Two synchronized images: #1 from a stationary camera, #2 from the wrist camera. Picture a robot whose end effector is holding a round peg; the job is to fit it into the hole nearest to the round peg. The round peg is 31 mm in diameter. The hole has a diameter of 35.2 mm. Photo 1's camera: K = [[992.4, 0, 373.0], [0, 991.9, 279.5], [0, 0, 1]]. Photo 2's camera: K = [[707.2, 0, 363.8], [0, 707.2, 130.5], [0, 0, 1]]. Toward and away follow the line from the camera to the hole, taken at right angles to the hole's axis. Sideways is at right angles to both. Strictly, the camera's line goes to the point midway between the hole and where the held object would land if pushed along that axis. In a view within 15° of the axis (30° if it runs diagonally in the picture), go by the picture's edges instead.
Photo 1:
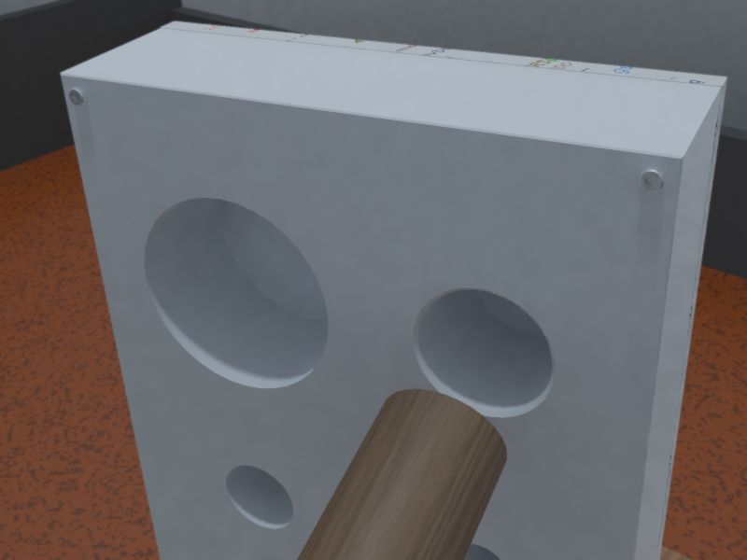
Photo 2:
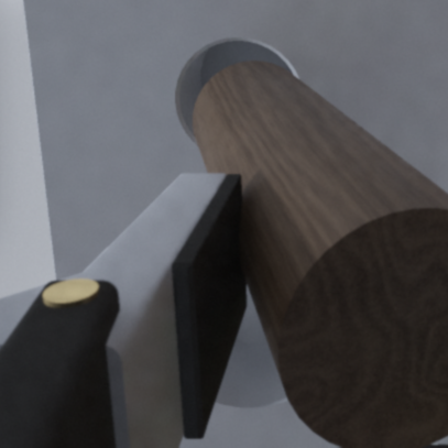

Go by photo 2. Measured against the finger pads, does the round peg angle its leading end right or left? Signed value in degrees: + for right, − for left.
-17.9
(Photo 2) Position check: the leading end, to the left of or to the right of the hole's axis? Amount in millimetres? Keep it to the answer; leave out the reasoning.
right, 6.4 mm
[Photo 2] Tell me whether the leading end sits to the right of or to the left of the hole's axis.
right
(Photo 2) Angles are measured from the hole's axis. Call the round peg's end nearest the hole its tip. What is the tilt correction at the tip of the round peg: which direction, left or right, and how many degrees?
Right, 14.5°
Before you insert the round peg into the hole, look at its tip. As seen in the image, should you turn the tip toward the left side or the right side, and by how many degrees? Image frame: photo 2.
The right side, 14.5 degrees
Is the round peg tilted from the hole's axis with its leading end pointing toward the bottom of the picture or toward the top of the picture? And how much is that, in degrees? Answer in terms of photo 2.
up, 0.2°
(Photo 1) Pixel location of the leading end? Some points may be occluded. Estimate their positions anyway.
(443, 435)
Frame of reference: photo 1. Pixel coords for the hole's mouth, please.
(481, 354)
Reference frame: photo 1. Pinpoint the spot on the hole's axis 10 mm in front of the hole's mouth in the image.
(466, 376)
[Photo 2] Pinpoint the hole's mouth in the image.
(239, 101)
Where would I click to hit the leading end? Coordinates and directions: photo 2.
(254, 120)
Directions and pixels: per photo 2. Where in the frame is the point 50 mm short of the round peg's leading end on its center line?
(296, 178)
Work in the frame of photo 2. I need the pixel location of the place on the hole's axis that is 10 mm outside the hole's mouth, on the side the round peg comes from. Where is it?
(235, 108)
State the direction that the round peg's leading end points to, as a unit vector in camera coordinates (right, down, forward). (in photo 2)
[-0.31, -0.24, 0.92]
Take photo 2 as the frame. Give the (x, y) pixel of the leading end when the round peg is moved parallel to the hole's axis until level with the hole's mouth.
(261, 100)
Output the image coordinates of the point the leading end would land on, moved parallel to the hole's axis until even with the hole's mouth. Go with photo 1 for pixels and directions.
(482, 376)
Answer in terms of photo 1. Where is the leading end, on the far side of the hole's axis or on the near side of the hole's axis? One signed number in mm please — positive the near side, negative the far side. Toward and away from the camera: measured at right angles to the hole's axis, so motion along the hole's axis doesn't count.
-5.7
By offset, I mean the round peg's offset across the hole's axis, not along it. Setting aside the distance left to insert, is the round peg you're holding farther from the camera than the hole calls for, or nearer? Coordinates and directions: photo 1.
Farther
